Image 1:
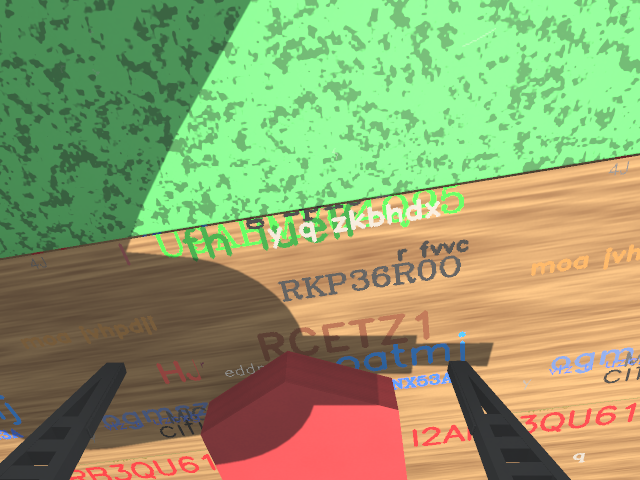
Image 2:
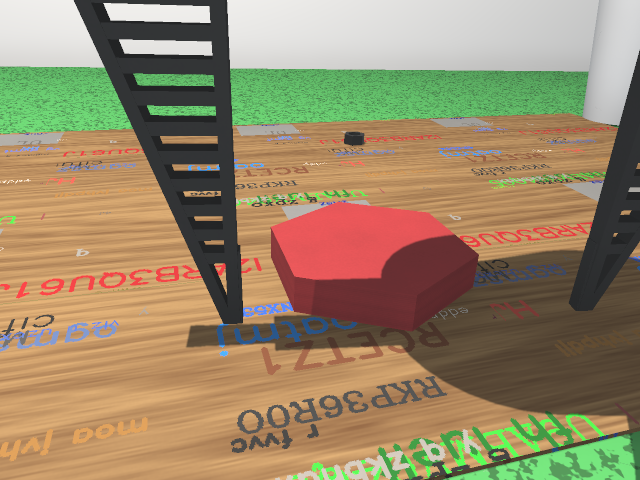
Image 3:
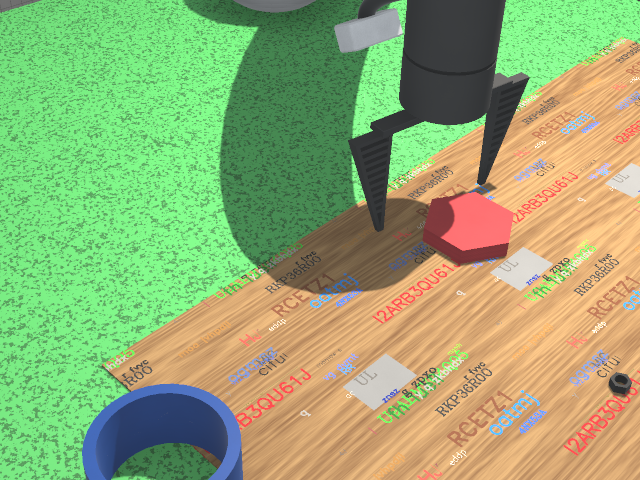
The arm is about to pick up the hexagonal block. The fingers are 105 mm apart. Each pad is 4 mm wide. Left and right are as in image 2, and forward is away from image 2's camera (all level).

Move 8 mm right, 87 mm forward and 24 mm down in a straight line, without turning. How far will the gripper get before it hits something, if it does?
About 27 mm
